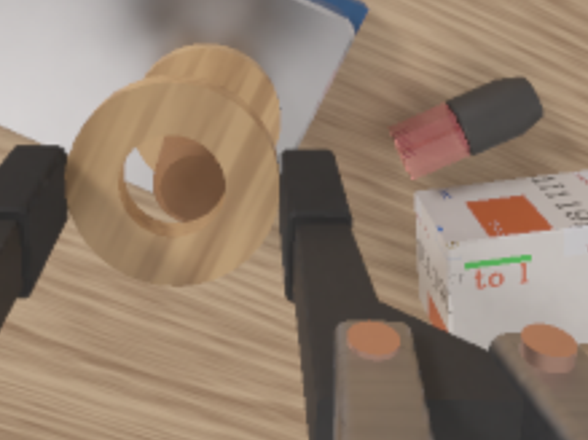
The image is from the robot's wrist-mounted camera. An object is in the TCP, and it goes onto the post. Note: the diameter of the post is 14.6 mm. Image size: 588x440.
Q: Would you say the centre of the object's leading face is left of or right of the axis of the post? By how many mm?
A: left, 3.4 mm
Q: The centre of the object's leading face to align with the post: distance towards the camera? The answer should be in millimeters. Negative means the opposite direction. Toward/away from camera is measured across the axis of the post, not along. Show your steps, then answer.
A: Leading end at x=175, y=174, post at x=195, y=188
Gap along the axis ≈ 10.7 mm
Pushed straight on, it lands at x=182, y=146
Its miss has a component of 38.7 px towards the camera
Scale that way ≈ 5.68 px/mm
Offset = 38.7 / 5.68 = 6.8 mm
Answer: -6.8
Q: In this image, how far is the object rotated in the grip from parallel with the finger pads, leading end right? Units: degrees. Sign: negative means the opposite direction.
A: 2
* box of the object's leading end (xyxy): [72, 74, 279, 270]
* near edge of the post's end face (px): x=201, y=156
